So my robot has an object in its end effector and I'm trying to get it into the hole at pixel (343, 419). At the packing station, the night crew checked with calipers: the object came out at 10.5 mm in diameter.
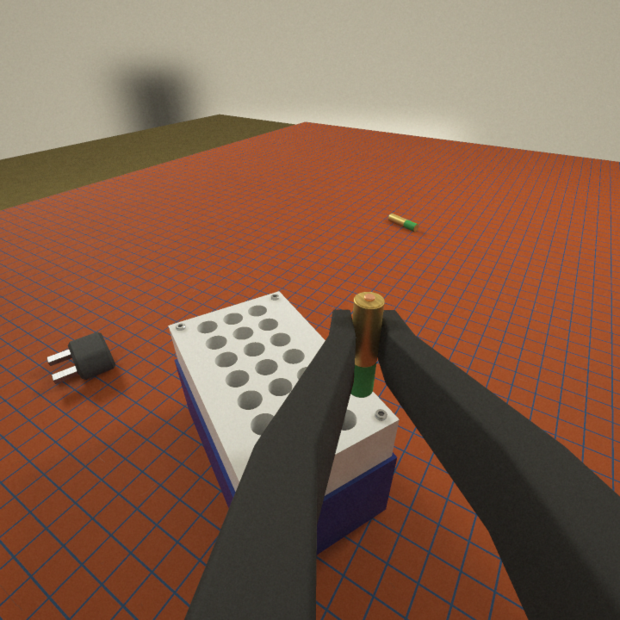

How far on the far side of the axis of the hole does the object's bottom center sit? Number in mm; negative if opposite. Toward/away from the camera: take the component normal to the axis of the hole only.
4.8
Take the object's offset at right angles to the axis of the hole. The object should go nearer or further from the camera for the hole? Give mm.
Nearer, 4.8 mm.
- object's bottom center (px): (360, 388)
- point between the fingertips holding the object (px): (363, 332)
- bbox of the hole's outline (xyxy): [330, 408, 357, 430]
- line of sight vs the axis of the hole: 38°
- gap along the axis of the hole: 14.5 mm
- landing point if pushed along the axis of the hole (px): (357, 411)
